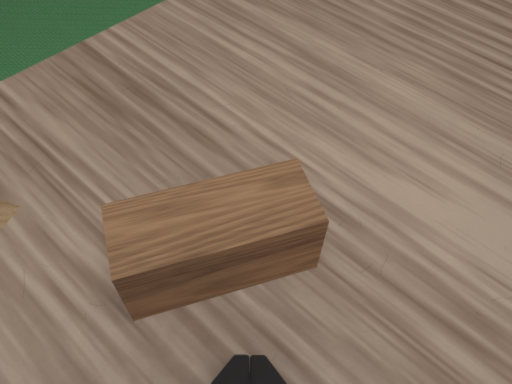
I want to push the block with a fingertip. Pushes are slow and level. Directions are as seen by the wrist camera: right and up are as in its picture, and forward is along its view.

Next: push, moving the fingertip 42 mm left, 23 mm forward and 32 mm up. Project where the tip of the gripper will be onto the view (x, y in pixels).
[154, 268]

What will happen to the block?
It slides, and turns clockwise by about 25° (seen from above).
